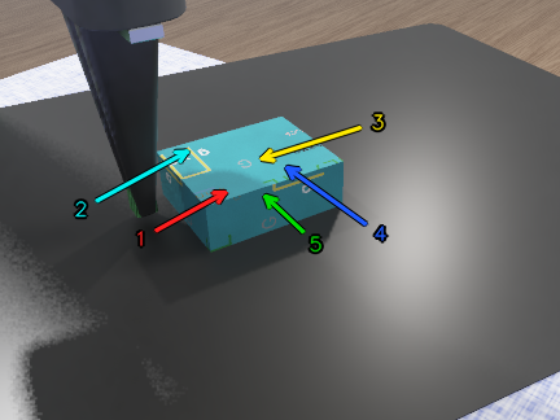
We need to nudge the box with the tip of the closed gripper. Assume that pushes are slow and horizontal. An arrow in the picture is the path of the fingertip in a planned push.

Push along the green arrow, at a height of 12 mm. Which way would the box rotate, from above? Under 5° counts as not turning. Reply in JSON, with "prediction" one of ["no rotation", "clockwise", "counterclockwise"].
{"prediction": "no rotation"}
